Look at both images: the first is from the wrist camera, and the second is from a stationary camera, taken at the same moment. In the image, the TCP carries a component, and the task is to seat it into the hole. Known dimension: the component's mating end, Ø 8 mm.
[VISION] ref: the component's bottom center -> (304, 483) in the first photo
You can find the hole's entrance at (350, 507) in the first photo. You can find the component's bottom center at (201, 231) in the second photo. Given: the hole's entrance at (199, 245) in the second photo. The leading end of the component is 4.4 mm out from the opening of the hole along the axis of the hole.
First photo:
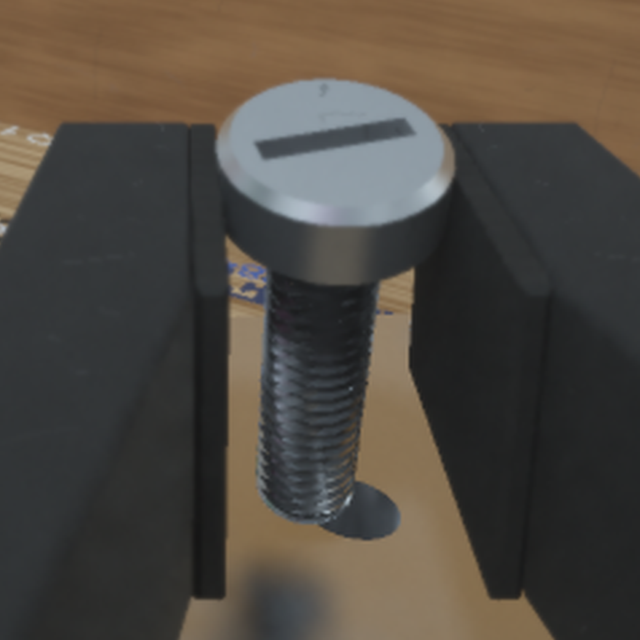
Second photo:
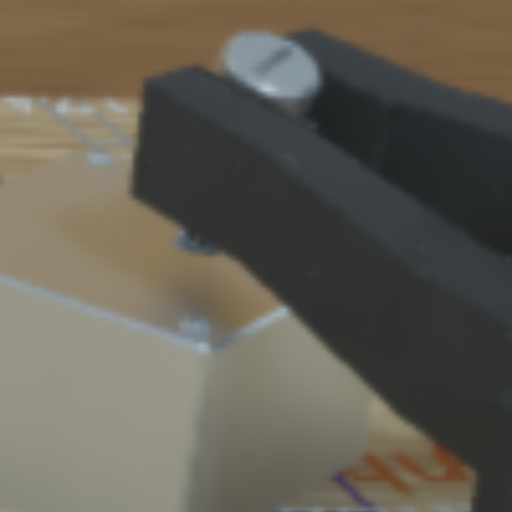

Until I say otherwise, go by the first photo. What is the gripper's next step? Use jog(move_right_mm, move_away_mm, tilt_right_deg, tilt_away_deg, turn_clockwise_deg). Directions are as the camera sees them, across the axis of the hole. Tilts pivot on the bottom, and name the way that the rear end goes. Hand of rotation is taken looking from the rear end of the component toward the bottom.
jog(4.0, 5.2, 2, 20, 0)
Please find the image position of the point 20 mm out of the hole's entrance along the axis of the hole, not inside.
(388, 288)
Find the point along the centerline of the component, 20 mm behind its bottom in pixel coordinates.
(320, 300)
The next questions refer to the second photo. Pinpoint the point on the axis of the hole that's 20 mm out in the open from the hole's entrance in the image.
(219, 124)
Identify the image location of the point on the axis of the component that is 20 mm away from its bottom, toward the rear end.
(242, 133)
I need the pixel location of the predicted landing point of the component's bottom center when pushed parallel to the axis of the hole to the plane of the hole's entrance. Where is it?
(196, 258)
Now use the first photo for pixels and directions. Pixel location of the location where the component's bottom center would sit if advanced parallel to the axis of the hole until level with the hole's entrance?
(296, 532)
